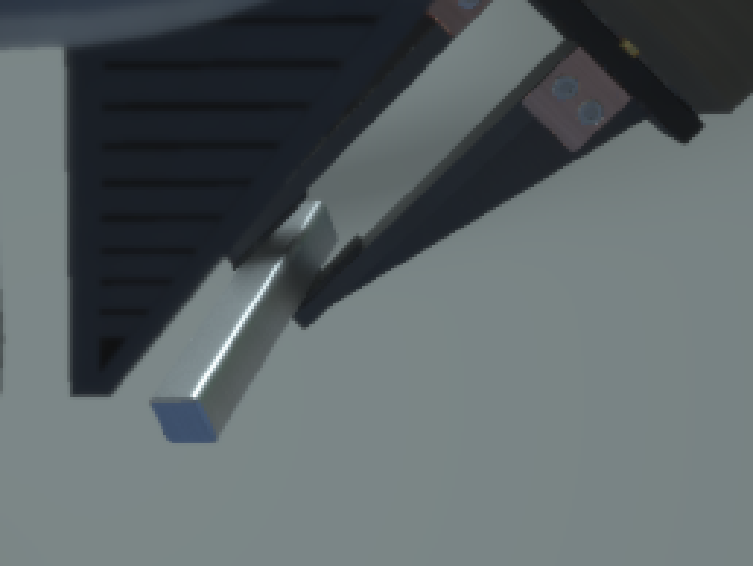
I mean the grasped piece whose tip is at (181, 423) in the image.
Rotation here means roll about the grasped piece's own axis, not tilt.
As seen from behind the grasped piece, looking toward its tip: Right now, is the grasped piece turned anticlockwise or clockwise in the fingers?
Anticlockwise
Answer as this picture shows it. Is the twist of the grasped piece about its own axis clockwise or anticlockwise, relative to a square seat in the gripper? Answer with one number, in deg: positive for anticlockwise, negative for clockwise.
-30
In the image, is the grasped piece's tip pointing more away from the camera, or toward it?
Toward
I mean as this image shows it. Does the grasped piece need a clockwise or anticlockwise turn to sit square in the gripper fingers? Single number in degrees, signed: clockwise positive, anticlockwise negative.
-30
